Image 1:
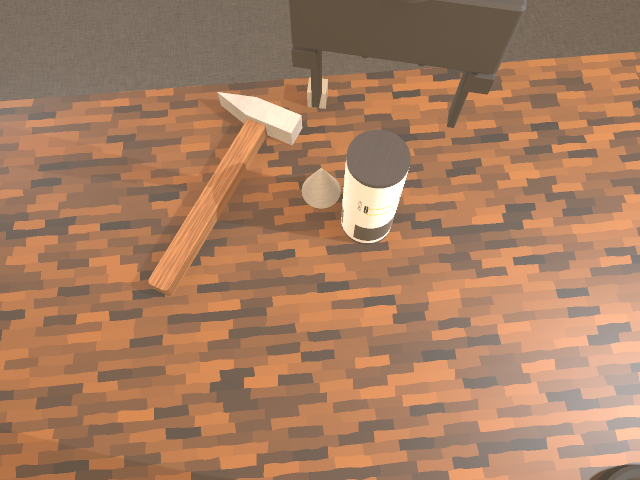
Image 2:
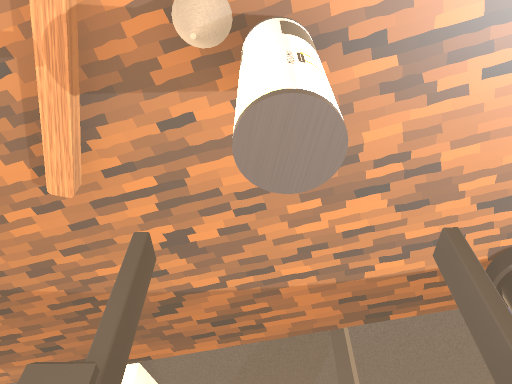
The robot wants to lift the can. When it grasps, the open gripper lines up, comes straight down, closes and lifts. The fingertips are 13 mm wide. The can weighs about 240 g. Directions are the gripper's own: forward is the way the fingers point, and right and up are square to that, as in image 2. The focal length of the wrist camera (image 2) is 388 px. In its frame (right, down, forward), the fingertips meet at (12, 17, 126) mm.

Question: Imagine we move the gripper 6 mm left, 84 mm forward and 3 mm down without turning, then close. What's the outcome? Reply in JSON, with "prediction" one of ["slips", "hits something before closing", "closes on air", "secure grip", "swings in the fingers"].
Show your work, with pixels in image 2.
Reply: Open fingertips: (178, 132) and (361, 128)
Their height above the table: 113 mm
Way in: clear.
The fingers overlap it by 21 mm from their tips.
Width at the pads: 53 mm
Once gripped, the pads press on it about 5° from head-on.
Weight: about 240 g
Center of mass: (282, 90), 2 mm horizontally from the middle of where it's gripped
The pads can hold that.
Answer: {"prediction": "secure grip"}

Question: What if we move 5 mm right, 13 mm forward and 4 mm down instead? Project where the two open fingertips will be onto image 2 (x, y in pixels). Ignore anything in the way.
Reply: (177, 227) and (435, 223)

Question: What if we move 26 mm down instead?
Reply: (166, 296) and (418, 292)

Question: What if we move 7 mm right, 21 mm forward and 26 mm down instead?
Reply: (193, 254) and (419, 251)

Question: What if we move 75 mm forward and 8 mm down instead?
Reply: (189, 149) and (376, 146)

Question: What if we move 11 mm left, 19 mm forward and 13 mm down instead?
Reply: (142, 235) and (380, 231)

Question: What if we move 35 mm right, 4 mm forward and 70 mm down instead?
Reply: (263, 352) and (473, 350)

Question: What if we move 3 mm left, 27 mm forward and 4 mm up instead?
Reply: (159, 187) and (404, 183)

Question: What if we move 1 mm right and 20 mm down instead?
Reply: (165, 285) and (423, 282)
